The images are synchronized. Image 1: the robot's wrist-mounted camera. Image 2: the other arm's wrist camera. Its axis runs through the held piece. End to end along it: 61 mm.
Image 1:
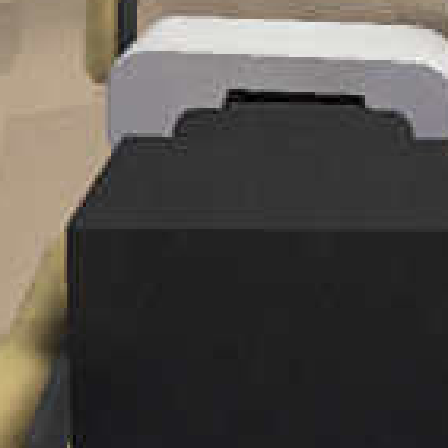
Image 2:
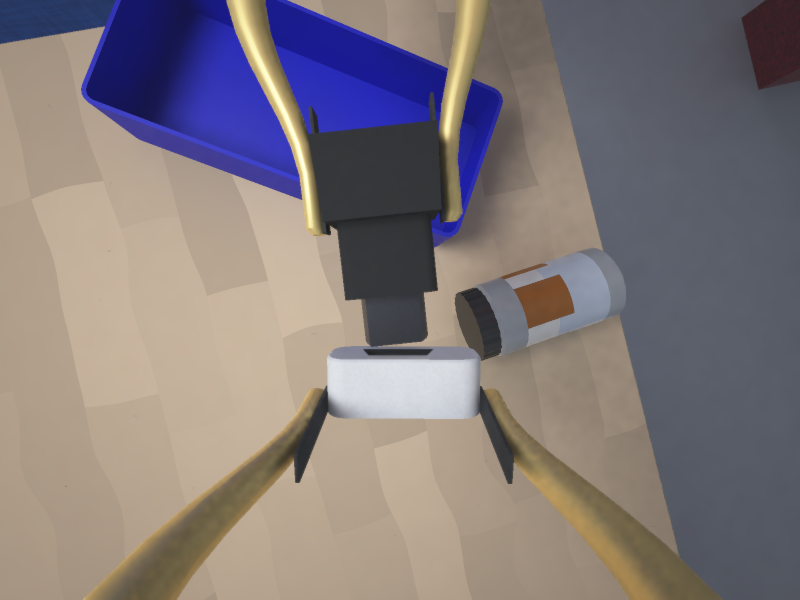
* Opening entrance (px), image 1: (294, 121)
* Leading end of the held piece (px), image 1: (293, 124)
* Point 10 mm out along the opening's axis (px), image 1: (285, 146)
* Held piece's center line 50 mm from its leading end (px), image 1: (290, 315)
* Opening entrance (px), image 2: (397, 352)
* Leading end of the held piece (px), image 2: (397, 342)
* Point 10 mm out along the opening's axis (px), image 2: (397, 320)
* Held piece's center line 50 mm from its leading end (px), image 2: (379, 179)
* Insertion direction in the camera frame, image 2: [0.00, 0.99, 0.11]
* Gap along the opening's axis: 0.0032 m
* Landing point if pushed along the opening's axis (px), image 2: (397, 352)
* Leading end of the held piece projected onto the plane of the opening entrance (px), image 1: (296, 117)

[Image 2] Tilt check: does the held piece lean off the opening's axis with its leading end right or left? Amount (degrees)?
Right, 6°

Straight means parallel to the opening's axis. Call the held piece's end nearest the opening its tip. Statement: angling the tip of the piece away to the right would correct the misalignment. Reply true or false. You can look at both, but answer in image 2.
false

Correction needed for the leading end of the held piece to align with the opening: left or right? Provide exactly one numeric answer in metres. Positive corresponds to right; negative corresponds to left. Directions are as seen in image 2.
0.0002

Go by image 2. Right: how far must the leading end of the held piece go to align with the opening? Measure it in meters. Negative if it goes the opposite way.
0.0002

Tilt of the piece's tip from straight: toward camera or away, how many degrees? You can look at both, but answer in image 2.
Toward, 2°

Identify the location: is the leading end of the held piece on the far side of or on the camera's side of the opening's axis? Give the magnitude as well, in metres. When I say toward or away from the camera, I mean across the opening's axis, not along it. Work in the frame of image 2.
Camera's side, 0.0006 m

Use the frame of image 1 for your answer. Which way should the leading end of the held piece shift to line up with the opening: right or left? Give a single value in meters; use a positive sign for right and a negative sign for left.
0.0000
